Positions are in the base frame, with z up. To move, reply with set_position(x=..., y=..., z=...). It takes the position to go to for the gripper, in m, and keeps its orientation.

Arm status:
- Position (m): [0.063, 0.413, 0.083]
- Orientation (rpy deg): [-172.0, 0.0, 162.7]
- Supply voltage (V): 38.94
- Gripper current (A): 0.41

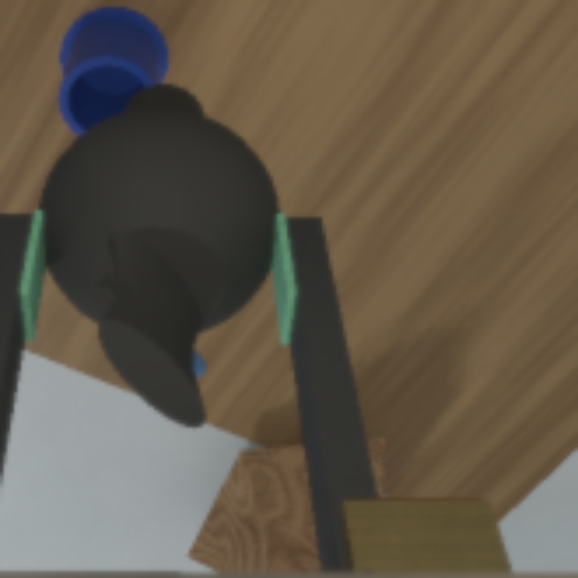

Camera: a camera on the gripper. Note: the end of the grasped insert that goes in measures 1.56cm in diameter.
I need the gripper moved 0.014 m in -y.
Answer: set_position(x=0.063, y=0.399, z=0.083)

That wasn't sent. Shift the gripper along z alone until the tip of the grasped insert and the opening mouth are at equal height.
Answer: set_position(x=0.063, y=0.413, z=0.073)
